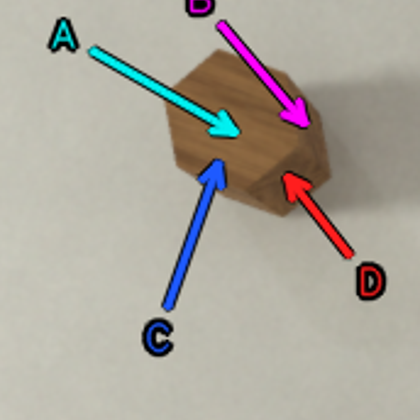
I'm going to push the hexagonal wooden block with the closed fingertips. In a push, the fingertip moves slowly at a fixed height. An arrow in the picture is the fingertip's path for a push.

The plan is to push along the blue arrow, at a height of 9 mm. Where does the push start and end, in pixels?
From (167, 306) to (218, 164)

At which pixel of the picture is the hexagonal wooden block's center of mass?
(252, 138)

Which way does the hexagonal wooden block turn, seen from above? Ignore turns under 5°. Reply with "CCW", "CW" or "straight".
CW
